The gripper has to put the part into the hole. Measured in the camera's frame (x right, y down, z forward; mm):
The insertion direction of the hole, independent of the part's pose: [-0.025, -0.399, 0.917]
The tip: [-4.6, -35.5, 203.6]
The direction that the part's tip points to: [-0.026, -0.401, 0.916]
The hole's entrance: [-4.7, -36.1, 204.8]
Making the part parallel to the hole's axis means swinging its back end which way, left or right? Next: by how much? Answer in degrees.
0°
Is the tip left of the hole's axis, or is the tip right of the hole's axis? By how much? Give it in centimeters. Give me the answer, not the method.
0.00 cm
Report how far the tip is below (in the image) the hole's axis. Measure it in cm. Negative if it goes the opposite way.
0.00
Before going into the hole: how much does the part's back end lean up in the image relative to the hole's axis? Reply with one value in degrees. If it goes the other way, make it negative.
0
